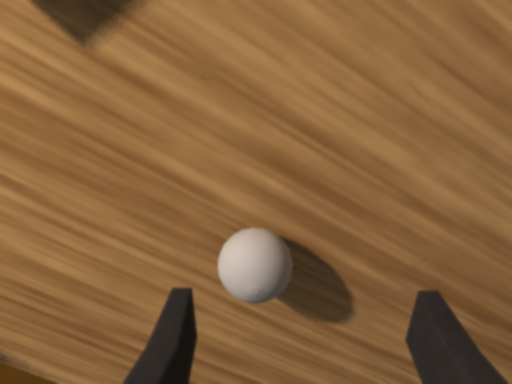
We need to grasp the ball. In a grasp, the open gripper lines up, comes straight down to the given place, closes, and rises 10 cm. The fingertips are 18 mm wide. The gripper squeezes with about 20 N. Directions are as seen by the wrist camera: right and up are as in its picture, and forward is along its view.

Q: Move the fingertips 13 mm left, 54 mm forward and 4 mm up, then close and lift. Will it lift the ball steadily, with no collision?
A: No.
